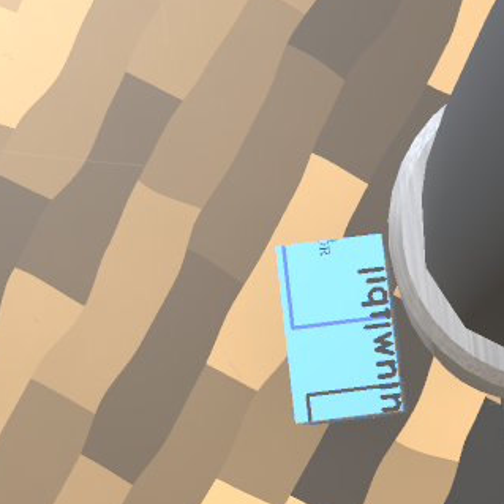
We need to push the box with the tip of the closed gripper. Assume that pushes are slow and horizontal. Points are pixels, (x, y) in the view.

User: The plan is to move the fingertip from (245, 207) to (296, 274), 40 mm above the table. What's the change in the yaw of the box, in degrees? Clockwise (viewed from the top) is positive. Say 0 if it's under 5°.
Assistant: 0

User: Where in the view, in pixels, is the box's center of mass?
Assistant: (345, 334)
